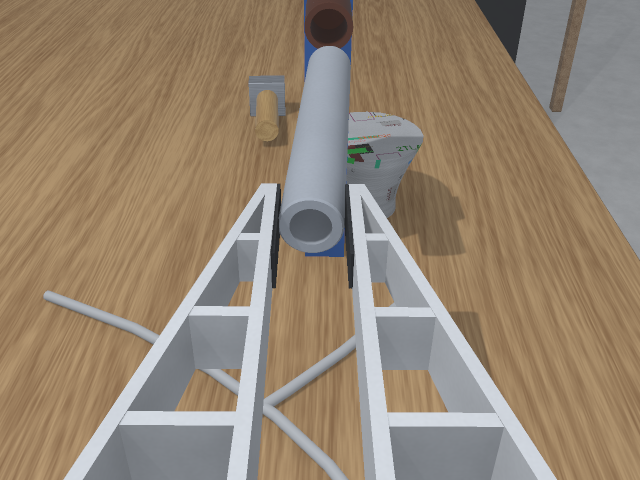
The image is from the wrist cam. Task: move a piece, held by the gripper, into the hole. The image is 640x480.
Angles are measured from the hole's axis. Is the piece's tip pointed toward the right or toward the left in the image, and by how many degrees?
Toward the right, 3°
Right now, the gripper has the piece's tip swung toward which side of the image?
Right
